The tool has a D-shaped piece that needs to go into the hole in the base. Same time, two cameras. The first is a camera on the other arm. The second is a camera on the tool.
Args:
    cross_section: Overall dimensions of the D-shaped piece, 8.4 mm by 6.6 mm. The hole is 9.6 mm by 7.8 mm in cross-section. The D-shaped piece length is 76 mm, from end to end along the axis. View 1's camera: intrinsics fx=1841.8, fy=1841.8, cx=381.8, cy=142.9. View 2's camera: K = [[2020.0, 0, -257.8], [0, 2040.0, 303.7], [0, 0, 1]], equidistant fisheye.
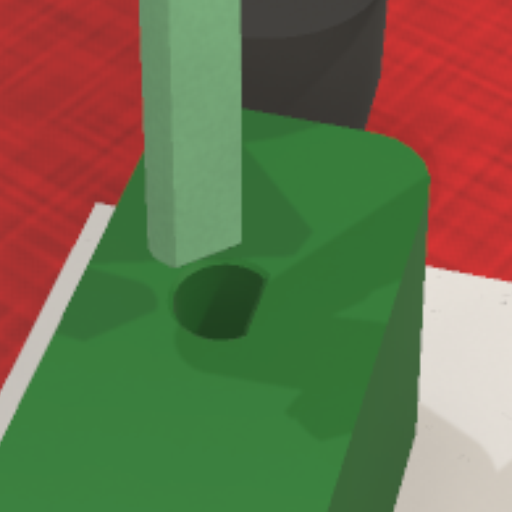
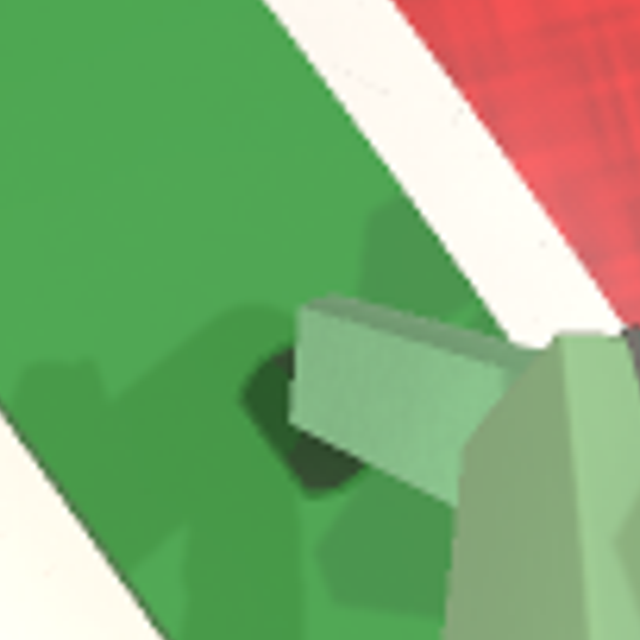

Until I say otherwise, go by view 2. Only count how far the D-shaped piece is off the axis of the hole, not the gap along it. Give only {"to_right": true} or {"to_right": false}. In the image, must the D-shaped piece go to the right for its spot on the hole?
{"to_right": true}

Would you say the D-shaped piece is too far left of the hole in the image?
Yes

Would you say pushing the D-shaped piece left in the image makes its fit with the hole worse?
Yes

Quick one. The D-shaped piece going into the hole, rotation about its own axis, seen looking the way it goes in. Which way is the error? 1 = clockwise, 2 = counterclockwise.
1

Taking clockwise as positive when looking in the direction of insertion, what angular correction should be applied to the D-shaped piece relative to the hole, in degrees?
-40°

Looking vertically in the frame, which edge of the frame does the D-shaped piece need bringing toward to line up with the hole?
The bottom edge

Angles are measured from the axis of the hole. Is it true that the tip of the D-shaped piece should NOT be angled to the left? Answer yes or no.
yes

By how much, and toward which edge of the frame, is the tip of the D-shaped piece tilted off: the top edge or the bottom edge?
8° toward the top edge

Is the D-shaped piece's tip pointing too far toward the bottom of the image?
No

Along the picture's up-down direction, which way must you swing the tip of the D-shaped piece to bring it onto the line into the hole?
Downward
